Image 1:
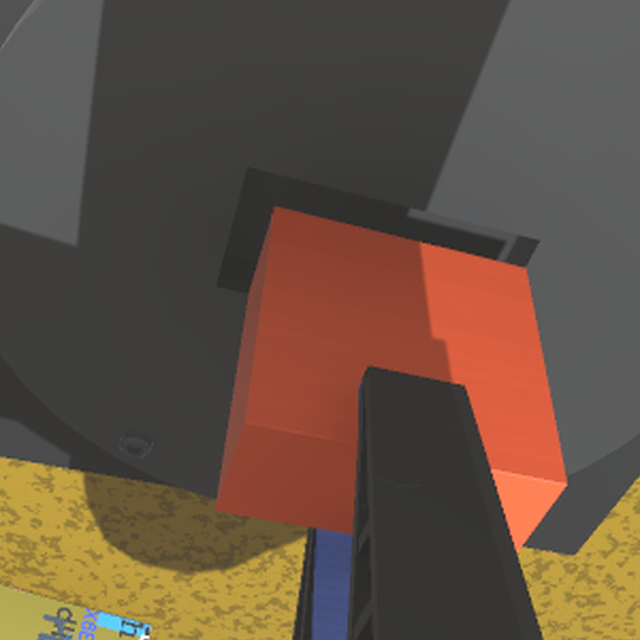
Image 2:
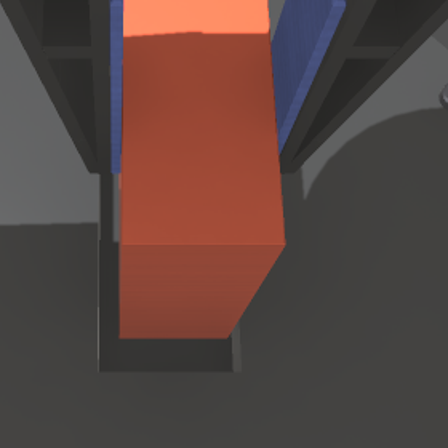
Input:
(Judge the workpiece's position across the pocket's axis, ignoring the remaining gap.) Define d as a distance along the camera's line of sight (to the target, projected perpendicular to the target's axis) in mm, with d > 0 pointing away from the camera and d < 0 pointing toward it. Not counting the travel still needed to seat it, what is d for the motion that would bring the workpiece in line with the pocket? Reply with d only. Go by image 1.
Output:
-1.2

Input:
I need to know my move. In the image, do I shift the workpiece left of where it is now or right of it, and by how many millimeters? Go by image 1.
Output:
Left of it, 1.9 mm

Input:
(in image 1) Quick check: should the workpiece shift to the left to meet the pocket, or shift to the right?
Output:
It should shift to the left.

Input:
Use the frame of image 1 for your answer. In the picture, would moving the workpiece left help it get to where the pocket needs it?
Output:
Yes
